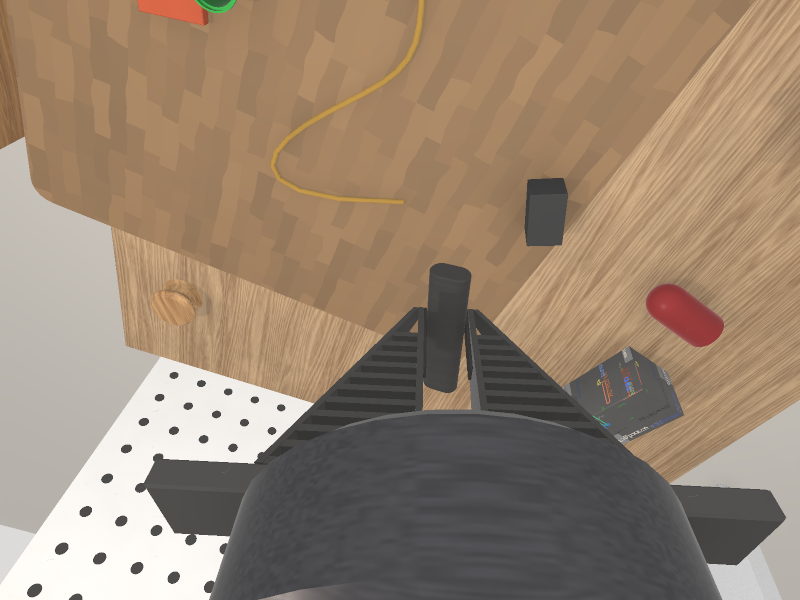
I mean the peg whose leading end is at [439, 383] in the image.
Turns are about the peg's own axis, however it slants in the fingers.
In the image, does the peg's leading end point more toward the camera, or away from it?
Away
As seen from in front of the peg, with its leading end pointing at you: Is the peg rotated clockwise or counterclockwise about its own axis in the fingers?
Counterclockwise
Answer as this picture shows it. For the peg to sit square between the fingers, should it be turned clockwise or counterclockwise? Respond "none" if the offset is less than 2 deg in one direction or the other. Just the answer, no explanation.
Counterclockwise
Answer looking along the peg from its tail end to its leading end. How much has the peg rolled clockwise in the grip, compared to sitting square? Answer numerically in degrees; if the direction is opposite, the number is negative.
19.1
